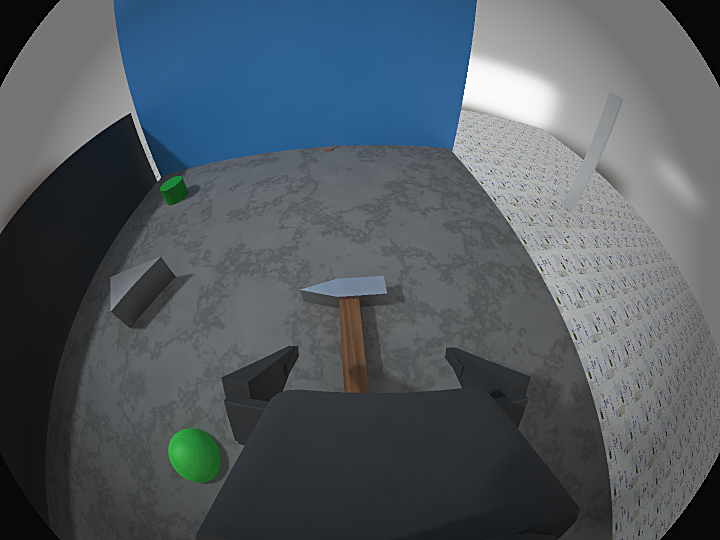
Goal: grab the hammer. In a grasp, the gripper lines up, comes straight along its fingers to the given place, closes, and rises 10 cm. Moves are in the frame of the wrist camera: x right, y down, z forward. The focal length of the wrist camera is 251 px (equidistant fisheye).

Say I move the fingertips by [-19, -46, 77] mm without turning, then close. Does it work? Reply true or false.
false

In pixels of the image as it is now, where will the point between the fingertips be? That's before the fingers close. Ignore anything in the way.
[350, 282]

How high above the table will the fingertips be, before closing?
29 mm
